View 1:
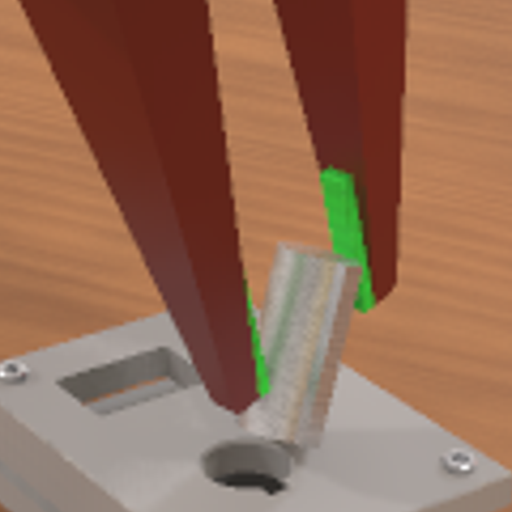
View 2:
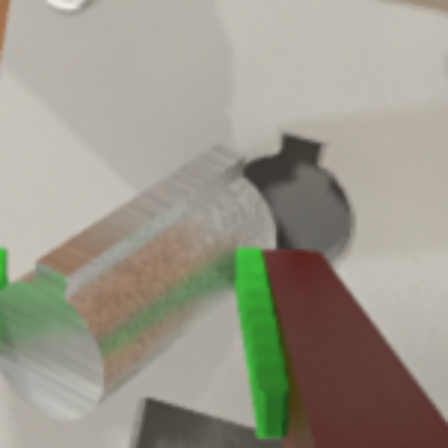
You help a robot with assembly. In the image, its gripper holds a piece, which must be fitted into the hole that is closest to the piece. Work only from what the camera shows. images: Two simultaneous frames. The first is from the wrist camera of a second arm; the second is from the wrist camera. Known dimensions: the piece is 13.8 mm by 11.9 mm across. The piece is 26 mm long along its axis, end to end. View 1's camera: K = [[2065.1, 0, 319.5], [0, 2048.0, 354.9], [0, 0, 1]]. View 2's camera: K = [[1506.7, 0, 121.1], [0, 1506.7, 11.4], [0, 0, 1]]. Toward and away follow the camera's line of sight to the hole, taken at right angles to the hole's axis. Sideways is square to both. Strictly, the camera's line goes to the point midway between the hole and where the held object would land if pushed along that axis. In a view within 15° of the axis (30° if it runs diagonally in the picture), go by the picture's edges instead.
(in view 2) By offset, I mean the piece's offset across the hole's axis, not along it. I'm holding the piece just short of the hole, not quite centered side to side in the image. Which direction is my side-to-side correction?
Rightward.
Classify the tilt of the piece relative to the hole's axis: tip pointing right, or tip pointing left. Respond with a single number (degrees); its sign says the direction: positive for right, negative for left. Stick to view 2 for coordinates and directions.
19
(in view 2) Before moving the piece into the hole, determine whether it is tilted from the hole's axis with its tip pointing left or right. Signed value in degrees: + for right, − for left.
19
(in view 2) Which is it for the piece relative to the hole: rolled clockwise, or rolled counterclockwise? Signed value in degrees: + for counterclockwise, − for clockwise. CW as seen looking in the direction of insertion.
1
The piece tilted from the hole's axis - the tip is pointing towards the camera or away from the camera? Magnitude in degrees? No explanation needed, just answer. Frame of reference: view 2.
11° towards
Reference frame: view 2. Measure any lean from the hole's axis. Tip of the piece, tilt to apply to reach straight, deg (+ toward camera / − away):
-11°
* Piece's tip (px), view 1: (275, 430)
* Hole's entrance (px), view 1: (246, 463)
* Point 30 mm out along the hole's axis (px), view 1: (251, 272)
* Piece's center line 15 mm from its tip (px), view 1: (300, 328)
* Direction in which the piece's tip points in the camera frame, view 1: [-0.23, 0.96, 0.16]
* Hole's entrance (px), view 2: (283, 219)
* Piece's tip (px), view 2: (220, 223)
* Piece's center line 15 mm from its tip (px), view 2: (125, 292)
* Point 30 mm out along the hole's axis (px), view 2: (222, 375)
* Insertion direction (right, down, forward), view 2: [0.25, -0.26, 0.93]
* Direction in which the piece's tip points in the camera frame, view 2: [0.59, -0.28, 0.76]
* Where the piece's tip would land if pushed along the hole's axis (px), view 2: (227, 209)
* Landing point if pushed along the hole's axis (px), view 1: (275, 450)
